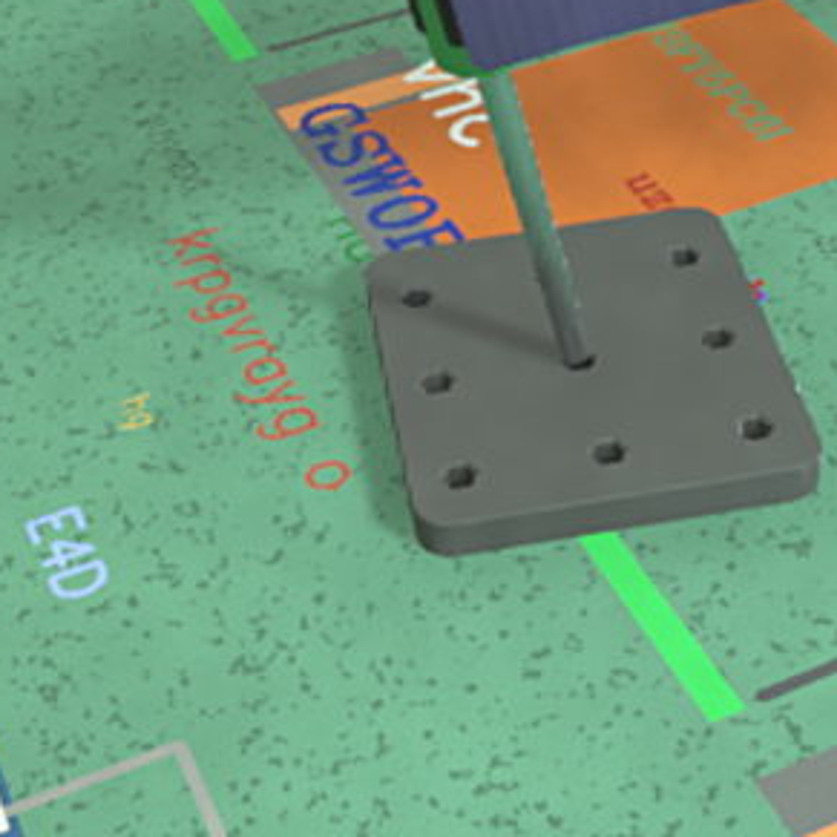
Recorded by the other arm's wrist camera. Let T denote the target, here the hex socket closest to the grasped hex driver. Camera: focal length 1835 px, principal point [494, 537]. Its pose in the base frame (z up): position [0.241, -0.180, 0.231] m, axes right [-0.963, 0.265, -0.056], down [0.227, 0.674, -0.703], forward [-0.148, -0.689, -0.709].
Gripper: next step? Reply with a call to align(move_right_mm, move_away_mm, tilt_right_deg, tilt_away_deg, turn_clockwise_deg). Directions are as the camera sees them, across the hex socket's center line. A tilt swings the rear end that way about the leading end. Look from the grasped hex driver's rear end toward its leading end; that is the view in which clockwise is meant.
align(0.1, 0.7, 10, 11, 0)

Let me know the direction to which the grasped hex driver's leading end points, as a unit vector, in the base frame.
[-0.21, -0.13, -0.97]

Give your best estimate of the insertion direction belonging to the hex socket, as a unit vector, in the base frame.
[0.00, 0.00, -1.00]

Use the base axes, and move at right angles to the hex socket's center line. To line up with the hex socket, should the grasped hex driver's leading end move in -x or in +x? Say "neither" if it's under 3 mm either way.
neither
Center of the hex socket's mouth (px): [577, 358]
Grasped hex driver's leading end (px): [576, 353]
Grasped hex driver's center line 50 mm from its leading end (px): [519, 163]
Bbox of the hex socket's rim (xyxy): [561, 348, 593, 368]
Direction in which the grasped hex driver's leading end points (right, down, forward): [0.23, 0.55, 0.81]
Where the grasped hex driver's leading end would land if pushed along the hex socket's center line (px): [577, 361]
